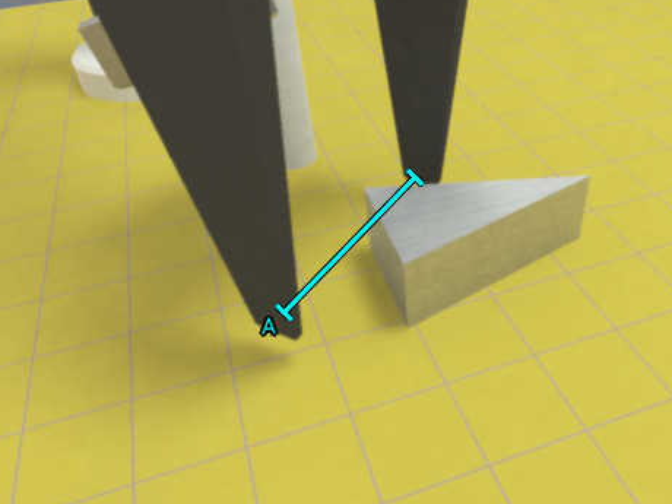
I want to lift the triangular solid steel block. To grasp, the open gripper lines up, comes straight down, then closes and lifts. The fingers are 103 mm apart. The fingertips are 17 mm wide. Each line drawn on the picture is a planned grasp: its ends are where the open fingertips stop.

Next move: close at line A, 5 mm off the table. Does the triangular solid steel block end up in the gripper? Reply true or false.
false
